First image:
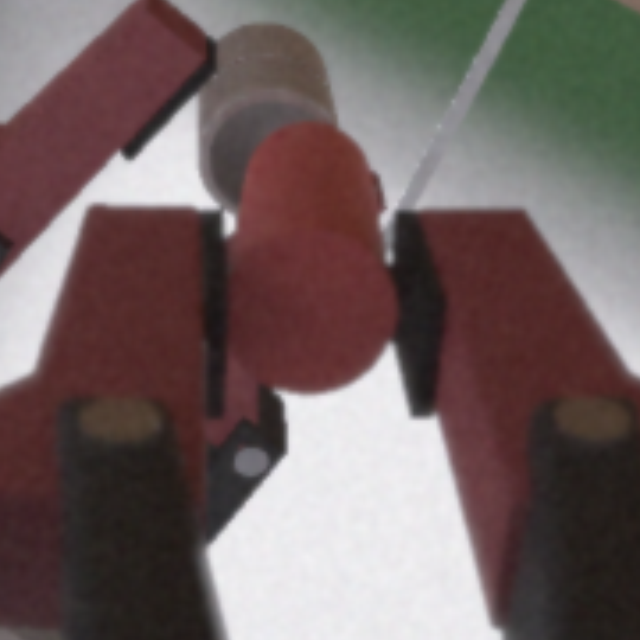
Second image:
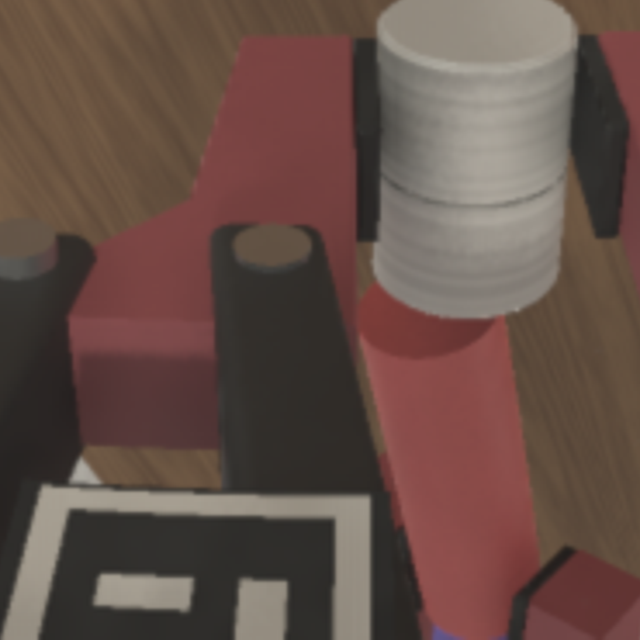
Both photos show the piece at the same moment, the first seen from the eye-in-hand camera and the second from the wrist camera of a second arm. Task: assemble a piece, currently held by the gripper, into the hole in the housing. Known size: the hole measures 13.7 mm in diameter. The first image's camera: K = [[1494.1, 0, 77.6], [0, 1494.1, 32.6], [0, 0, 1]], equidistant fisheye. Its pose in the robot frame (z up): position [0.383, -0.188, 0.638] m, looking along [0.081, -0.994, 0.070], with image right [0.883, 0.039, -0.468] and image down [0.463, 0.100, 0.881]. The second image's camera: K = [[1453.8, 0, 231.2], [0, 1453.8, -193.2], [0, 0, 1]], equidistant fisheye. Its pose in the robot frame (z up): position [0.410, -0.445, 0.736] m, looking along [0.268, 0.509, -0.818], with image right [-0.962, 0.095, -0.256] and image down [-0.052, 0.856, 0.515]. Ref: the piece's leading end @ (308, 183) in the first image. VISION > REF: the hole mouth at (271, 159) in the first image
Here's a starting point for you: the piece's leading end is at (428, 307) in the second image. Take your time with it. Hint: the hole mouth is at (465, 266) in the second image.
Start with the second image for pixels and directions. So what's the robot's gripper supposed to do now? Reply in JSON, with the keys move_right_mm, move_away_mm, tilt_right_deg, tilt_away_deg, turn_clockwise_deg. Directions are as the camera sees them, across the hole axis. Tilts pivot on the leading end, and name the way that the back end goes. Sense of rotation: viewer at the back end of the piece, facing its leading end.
{"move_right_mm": 3.1, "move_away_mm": -2.1, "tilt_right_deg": -10, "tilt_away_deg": -7, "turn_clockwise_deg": 0}
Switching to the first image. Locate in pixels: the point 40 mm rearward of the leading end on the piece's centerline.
(308, 292)
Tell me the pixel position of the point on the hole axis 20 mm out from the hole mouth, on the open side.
(279, 240)
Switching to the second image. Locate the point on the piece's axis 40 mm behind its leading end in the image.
(478, 562)
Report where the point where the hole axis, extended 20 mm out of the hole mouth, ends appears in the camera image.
(454, 434)
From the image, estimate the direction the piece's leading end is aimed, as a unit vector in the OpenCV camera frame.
[-0.22, -0.90, -0.37]
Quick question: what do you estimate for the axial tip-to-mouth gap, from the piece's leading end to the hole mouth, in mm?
6.3 mm
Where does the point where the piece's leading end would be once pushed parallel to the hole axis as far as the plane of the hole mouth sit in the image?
(431, 251)
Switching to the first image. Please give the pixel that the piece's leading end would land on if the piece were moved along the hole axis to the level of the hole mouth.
(305, 160)
